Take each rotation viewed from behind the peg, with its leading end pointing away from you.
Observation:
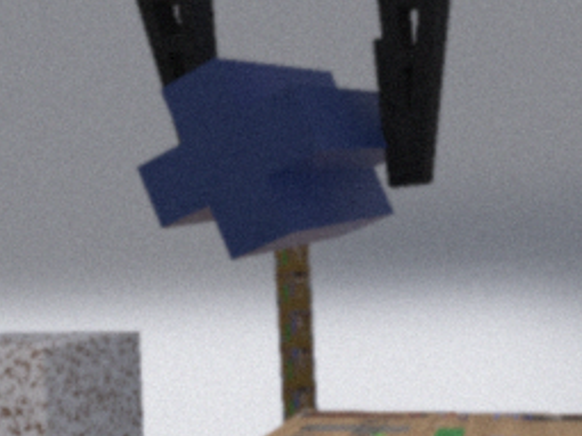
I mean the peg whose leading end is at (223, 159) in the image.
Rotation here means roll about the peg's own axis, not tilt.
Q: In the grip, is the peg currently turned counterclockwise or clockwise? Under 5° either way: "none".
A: clockwise
